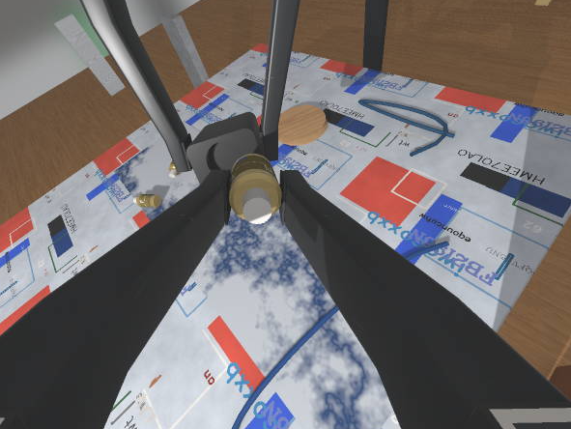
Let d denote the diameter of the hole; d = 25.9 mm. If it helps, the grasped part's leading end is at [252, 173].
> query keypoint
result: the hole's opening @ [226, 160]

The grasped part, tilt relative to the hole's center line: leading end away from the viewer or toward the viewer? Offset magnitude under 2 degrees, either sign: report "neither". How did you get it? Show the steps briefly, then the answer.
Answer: Leading end at [252, 173]
50 mm back along its center line: [257, 208]
If it were straight, that would be at [249, 217]
The difference has a component of 9.5 px toward the viewer
At about 2.0 px/mm, that's 9.5 / 2.0 = 4.8 mm
Its rear end leans asin(4.8 / 50) = 6° that way, so its leading end points away from the viewer
So: Away
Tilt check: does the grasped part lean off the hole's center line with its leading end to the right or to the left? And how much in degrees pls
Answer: Left, 3 degrees
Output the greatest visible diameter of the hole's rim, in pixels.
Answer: 40 px
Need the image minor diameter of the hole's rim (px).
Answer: 37 px
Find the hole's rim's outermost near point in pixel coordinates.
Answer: [229, 141]
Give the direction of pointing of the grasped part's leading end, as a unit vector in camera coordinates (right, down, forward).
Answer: [-0.07, -0.39, 0.92]
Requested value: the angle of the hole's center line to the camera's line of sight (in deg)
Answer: 21 degrees
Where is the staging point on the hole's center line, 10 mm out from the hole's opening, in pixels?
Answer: [224, 165]
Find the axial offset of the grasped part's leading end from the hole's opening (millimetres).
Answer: 17.6 mm
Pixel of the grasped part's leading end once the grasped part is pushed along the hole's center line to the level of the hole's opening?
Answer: [253, 162]
